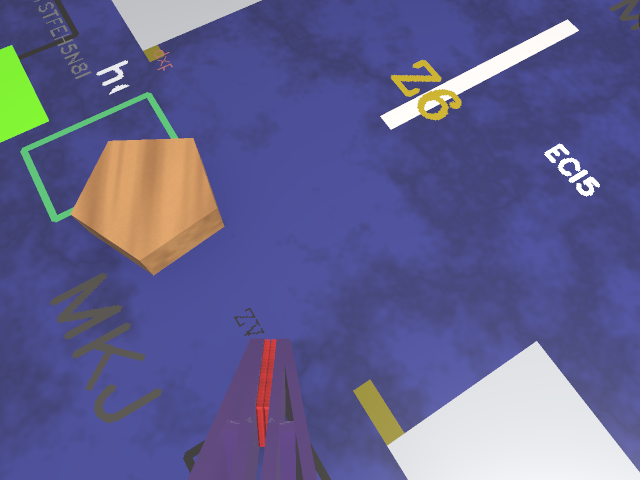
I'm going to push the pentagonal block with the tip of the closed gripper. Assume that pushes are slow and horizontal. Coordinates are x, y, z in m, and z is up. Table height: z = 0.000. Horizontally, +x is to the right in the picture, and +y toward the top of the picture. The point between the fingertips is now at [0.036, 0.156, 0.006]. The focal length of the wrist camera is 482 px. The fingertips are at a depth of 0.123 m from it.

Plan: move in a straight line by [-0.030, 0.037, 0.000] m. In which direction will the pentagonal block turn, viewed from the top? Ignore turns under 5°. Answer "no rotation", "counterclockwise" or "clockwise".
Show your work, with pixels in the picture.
The push goes from [271, 357] to [172, 225].
In the picture, it goes mostly up.
The center of mass is at [152, 200].
The push's line passes through the center of mass.
Pushing up, through the center of mass, slides it with almost no turn.
Answer: no rotation

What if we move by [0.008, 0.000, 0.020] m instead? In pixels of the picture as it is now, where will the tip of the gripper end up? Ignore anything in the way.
[300, 343]

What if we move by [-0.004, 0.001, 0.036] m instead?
[236, 321]

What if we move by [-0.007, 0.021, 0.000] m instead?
[249, 280]
